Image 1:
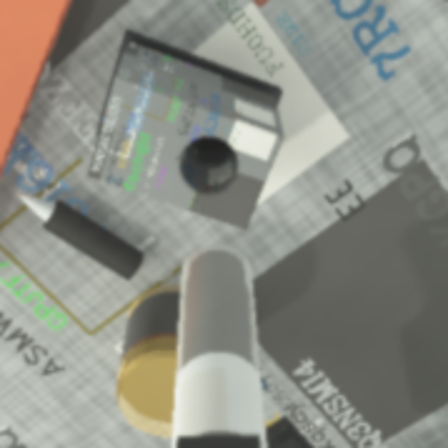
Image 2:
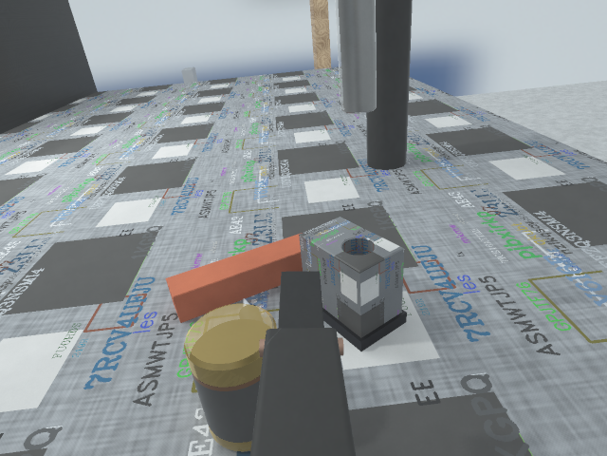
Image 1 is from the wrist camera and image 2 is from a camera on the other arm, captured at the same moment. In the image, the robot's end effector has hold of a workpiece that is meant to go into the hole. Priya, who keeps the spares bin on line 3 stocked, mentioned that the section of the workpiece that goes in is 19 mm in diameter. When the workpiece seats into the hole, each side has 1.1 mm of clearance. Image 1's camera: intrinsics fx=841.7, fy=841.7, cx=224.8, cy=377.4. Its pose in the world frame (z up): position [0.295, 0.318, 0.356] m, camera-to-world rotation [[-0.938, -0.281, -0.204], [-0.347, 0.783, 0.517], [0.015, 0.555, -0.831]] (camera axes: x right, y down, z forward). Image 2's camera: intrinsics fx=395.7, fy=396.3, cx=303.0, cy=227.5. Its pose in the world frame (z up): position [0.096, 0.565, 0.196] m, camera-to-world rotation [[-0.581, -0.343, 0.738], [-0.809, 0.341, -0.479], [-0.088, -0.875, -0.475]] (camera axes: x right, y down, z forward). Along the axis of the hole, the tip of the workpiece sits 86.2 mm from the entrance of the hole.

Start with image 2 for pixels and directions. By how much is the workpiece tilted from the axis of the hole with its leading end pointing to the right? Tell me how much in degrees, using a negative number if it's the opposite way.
1
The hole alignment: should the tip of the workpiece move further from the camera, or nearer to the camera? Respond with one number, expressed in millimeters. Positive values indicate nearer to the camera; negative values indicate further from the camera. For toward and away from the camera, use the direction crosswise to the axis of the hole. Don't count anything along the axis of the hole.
-0.7
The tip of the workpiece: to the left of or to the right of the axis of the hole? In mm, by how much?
2.0 mm right
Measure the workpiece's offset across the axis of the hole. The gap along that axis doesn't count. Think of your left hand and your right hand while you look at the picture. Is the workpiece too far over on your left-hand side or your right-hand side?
It's too far over on the right-hand side.
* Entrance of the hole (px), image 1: [209, 165]
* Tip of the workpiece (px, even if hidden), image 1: [216, 273]
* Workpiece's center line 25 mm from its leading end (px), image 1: [217, 321]
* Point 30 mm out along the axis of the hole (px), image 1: [209, 197]
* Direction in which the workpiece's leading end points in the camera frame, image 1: [-0.02, -0.58, 0.81]
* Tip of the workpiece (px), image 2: [358, 109]
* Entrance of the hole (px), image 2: [358, 245]
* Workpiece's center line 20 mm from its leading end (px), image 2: [357, 70]
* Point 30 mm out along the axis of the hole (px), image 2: [357, 203]
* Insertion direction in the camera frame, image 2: [0.09, 0.88, 0.48]
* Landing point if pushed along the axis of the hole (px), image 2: [361, 246]
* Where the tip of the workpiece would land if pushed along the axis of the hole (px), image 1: [215, 165]
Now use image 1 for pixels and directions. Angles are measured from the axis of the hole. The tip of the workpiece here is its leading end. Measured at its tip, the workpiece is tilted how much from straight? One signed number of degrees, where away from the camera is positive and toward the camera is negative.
-2°
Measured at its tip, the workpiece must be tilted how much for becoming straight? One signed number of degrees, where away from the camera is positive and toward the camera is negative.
+2°
